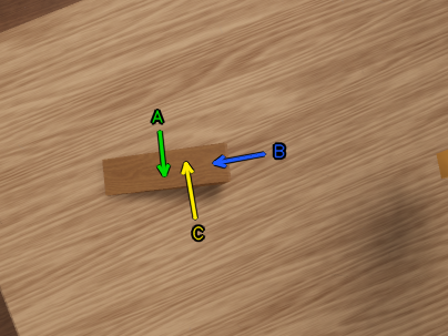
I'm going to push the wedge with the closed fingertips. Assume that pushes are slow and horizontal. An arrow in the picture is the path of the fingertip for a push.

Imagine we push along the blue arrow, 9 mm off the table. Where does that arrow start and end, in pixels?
From (263, 154) to (215, 163)

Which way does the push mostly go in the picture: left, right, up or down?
left

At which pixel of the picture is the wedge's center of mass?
(180, 169)

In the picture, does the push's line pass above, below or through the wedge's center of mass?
Through it

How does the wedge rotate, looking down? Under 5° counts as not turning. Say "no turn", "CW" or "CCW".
no turn
